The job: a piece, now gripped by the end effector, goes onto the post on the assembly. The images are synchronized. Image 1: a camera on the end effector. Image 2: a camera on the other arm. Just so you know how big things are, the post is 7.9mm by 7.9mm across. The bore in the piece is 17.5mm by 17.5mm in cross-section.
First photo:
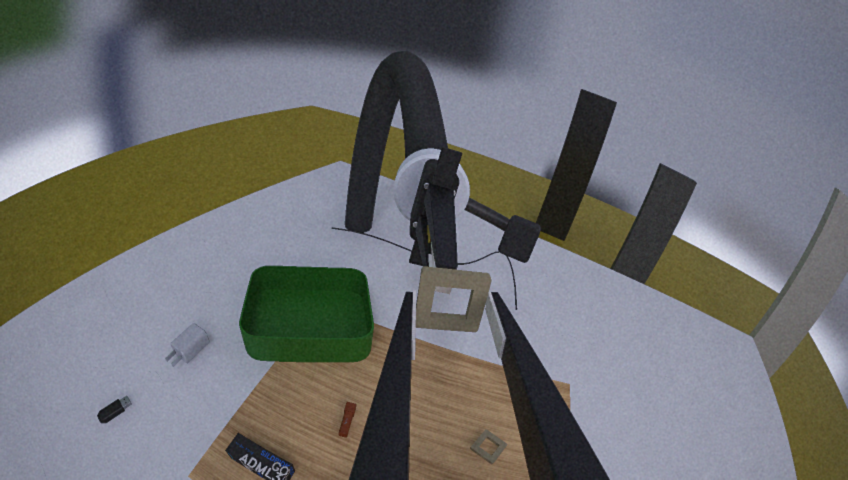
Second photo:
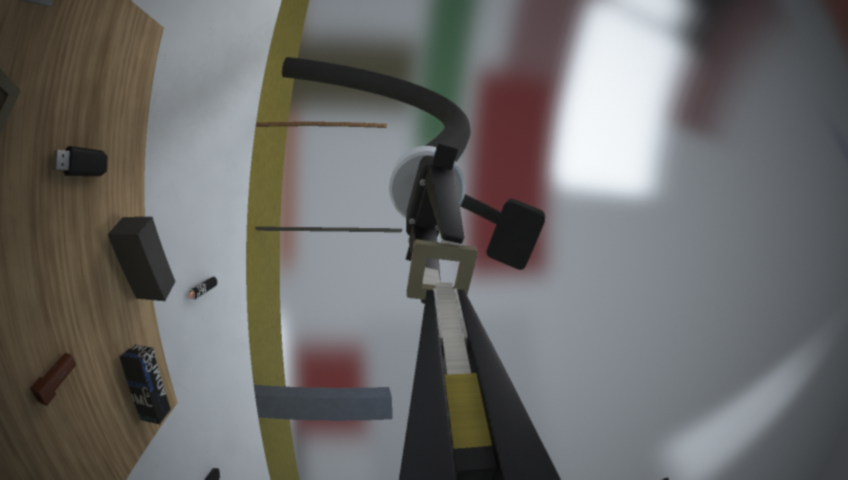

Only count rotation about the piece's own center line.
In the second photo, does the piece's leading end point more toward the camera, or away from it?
Toward
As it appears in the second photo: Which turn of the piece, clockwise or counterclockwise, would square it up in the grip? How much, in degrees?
Clockwise, 6 degrees
